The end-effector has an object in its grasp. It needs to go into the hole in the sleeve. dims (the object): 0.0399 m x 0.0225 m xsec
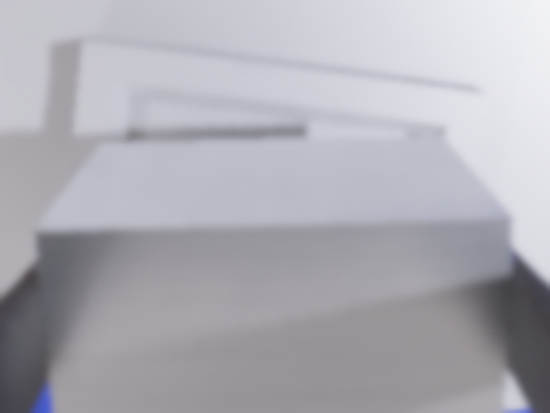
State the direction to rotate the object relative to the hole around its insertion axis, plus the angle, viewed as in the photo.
clockwise, 9°

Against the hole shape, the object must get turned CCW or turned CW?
CW

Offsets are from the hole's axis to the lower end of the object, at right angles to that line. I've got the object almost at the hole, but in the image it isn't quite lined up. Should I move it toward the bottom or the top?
bottom

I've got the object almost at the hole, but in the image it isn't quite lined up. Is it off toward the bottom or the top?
top
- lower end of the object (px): [274, 231]
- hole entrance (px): [269, 203]
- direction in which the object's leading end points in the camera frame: [-0.01, -0.22, 0.98]
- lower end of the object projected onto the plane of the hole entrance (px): [273, 194]
